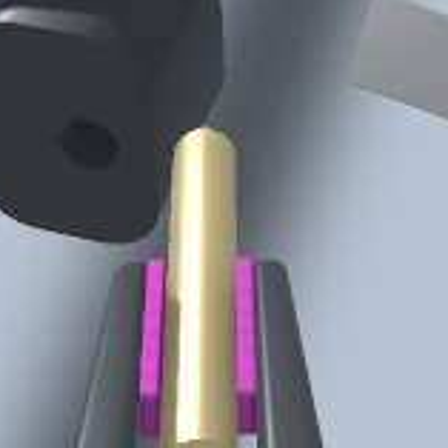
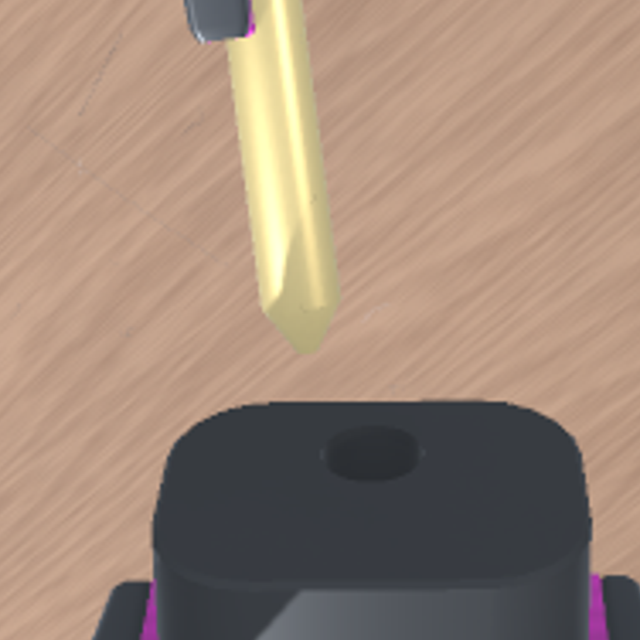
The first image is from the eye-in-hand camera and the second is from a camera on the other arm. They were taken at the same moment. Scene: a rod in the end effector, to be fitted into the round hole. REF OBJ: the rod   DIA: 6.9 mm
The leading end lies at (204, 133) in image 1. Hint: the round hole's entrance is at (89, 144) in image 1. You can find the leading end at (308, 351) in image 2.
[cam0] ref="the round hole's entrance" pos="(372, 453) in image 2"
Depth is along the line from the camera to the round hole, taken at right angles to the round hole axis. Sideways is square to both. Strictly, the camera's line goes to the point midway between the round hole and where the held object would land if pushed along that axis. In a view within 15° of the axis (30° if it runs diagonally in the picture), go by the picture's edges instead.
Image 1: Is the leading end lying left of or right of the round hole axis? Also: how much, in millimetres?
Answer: Right, 11.1 mm
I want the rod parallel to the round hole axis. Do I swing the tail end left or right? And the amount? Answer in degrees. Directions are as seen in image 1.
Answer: Left, 14°
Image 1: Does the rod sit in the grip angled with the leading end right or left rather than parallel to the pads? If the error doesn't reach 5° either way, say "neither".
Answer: neither
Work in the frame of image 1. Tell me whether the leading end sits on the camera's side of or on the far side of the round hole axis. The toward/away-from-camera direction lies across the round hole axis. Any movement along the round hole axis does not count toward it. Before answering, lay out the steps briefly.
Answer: Image 1: leading end at (204, 133), round hole at (89, 144)
Image 2: leading end at (308, 351), round hole at (372, 453)
Let g be the gap along the axis, d the offset away from image 1's camera, and s the offset to the right in image 1
s ≈ 11.1 mm
In image 1 it looks -7.5 mm out along the axis: 0.75 g + 0.66 d - 0.03 s = -7.5
In image 2 it looks 8.5 mm out along the axis: 0.84 g - 0.24 d + 0.49 s = 8.5
Solving: g = 0.4 mm, d = -11.3 mm
So: Camera's side
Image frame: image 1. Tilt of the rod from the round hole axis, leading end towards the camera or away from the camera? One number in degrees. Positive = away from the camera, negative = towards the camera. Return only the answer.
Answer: 15
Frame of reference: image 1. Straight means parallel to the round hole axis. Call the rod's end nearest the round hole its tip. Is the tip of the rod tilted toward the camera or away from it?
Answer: away
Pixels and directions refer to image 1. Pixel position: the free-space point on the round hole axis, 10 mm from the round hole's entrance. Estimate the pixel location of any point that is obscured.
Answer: (54, 204)
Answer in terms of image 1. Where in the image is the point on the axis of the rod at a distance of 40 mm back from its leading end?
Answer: (199, 398)
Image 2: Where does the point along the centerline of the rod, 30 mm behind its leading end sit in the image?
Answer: (261, 3)
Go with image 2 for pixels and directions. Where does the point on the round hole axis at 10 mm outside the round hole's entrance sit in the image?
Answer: (370, 339)
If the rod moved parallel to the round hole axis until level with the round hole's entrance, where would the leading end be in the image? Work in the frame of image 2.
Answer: (308, 356)
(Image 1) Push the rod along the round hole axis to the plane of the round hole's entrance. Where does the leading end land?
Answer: (206, 130)
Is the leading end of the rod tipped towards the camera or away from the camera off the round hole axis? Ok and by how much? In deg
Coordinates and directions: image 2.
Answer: Towards, 19°
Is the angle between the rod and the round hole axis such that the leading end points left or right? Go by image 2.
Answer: Right
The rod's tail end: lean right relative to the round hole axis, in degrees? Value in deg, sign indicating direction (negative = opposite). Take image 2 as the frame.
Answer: -6
